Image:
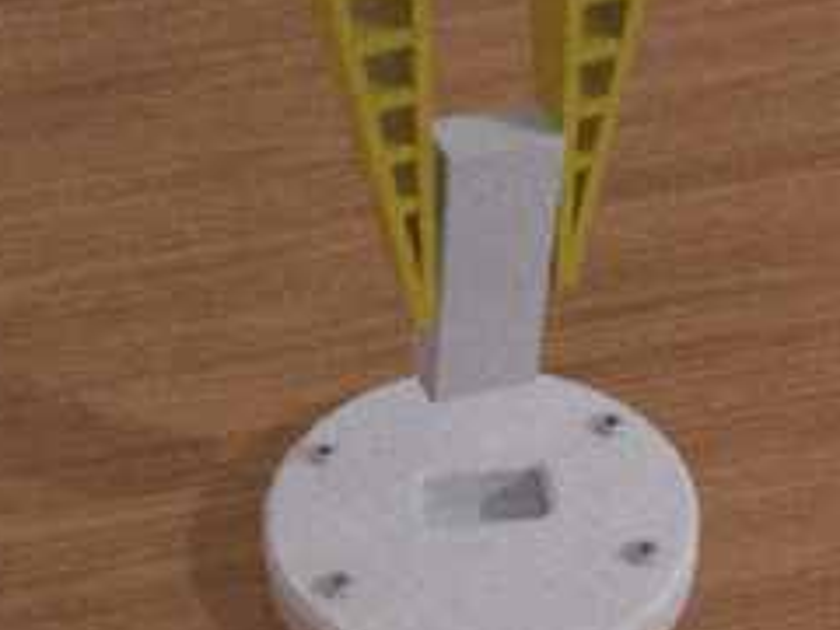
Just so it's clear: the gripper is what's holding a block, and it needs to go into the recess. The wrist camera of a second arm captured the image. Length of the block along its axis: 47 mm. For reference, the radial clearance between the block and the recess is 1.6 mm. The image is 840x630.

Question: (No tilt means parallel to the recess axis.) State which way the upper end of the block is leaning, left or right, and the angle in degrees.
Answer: Right, 5 degrees
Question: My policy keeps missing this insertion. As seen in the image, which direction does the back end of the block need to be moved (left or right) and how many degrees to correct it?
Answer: Left, 5 degrees
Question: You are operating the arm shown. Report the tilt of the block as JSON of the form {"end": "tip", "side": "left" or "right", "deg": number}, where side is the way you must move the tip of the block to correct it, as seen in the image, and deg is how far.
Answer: {"end": "tip", "side": "right", "deg": 5}
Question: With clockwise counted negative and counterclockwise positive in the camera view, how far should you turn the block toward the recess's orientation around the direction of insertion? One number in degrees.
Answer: -15°
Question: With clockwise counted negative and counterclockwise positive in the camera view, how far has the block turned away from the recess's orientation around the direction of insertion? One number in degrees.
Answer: +15°
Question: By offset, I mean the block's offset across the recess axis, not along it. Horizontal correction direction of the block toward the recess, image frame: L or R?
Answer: R
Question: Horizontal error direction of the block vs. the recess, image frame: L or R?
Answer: L
